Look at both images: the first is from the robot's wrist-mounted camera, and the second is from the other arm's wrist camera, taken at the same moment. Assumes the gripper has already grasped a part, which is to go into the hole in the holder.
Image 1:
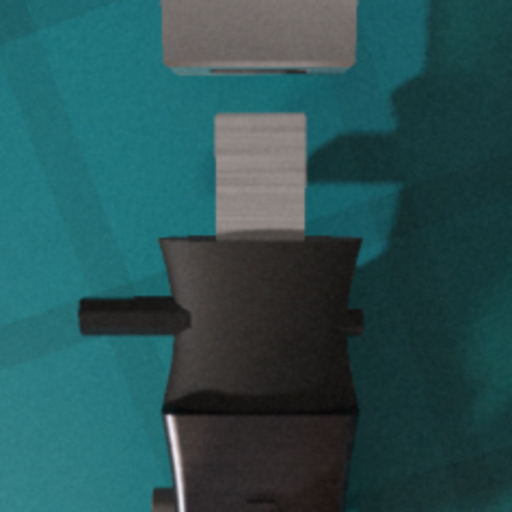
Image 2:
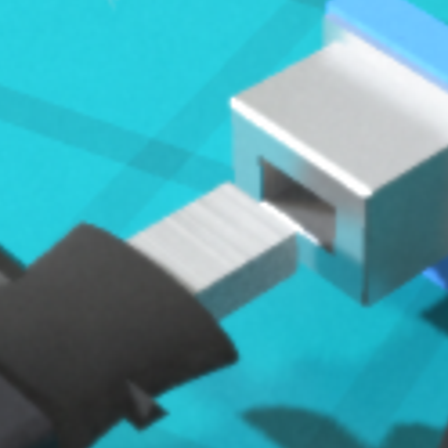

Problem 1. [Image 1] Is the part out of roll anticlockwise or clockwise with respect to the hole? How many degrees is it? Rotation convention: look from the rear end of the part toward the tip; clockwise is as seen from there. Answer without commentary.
0 degrees
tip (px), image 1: x=260, y=113
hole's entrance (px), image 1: x=259, y=71
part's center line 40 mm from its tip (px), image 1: x=260, y=457
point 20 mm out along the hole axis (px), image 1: x=259, y=257
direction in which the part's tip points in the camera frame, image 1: [0.00, -0.96, -0.28]
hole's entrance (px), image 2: x=296, y=205
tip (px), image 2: x=264, y=225
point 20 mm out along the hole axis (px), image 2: x=136, y=301
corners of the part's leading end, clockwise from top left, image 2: x=231, y=183, x=296, y=229, x=297, y=268, x=233, y=222
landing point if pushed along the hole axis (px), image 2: x=297, y=206
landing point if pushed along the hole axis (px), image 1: x=260, y=71
